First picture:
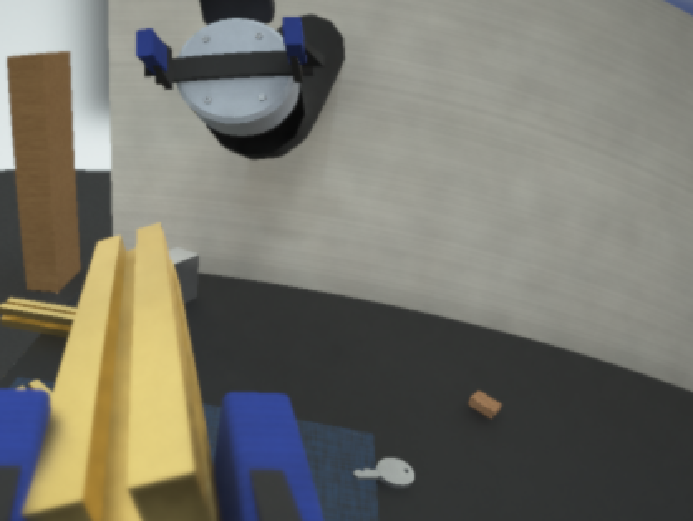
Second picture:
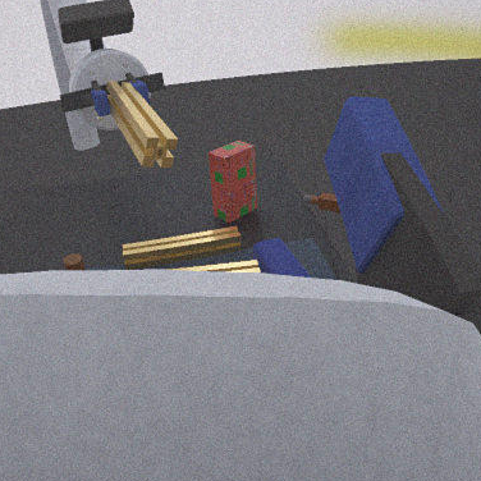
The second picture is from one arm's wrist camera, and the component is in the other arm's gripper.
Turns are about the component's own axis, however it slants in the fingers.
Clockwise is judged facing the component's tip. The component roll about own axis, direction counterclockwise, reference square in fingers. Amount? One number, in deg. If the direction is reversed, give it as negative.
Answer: -18.9
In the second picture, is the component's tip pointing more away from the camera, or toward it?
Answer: toward
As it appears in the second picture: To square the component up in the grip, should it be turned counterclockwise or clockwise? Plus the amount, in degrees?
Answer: 18.9° counterclockwise
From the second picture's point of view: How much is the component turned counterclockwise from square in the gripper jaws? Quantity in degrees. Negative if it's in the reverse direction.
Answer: -18.9
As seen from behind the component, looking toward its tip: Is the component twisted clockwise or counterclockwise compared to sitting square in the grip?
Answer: counterclockwise
